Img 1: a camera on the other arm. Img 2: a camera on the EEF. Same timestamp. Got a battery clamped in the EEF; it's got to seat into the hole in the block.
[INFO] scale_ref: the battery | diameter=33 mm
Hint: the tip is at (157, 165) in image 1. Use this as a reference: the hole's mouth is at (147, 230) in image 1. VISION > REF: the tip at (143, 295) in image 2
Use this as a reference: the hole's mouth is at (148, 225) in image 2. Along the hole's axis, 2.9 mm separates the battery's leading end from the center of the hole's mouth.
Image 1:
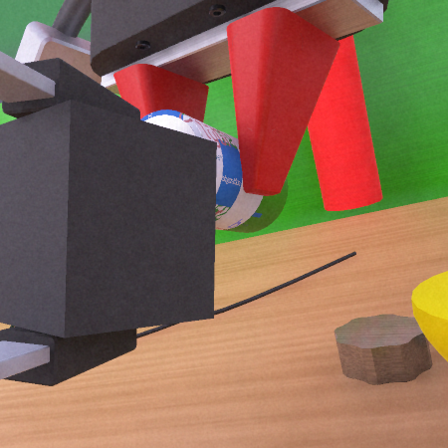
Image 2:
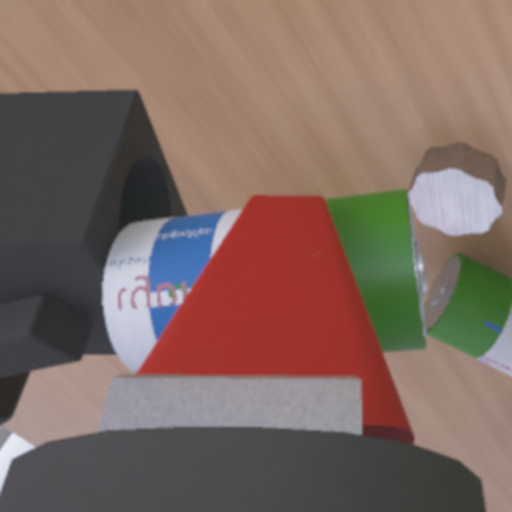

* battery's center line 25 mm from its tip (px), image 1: (201, 178)
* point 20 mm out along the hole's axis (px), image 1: (192, 233)
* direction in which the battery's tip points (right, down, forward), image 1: [-0.59, -0.04, -0.81]
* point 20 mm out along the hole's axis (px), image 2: (230, 223)
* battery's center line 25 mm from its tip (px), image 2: (251, 284)
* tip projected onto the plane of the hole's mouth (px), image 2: (130, 296)
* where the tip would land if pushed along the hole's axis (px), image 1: (150, 164)

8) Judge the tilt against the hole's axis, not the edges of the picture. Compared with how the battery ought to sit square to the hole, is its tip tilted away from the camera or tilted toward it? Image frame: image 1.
Toward it

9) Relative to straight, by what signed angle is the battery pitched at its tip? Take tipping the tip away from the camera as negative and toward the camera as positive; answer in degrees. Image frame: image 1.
+8°

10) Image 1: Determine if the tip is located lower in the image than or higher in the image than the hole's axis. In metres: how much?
0.0189 m higher
